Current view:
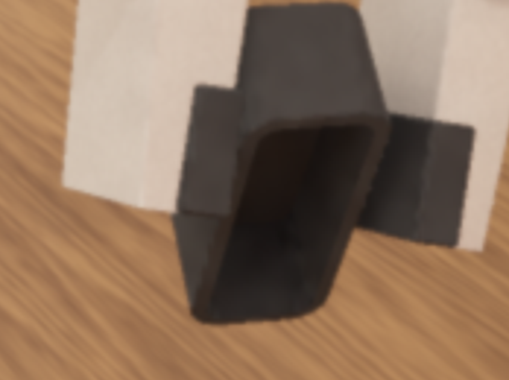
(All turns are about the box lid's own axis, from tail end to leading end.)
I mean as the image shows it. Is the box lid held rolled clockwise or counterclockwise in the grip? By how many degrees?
counterclockwise, 18.3 degrees
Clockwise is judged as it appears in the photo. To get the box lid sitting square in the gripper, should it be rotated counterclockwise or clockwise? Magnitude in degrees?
clockwise, 18.3 degrees
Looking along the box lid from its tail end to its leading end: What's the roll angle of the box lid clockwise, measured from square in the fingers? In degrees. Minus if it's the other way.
+18.3
